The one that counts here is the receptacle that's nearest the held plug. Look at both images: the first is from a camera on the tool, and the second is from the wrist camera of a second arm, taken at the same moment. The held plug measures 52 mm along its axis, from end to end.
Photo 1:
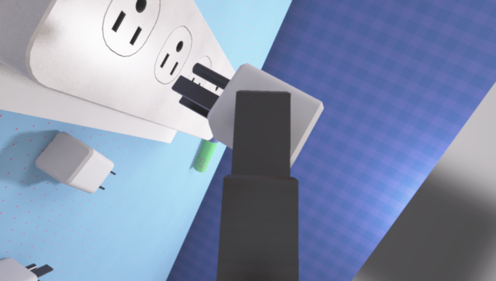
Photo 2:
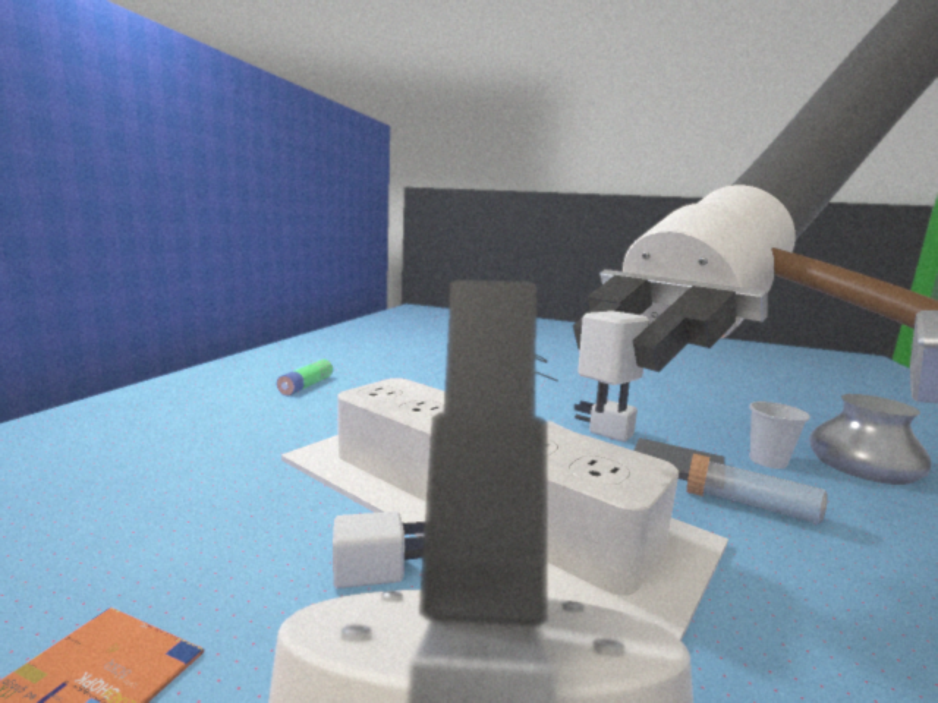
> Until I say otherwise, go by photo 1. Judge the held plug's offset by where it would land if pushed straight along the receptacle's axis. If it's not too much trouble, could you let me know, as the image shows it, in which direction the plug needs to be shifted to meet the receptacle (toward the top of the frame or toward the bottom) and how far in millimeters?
Toward the top of the frame, 11.8 mm
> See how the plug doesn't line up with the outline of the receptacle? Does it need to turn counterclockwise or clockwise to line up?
counterclockwise
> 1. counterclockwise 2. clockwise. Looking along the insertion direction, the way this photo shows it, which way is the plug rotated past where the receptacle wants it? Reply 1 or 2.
2
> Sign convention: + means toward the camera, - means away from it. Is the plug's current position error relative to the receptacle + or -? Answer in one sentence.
The error is -.
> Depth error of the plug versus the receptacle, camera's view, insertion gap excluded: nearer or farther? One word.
farther
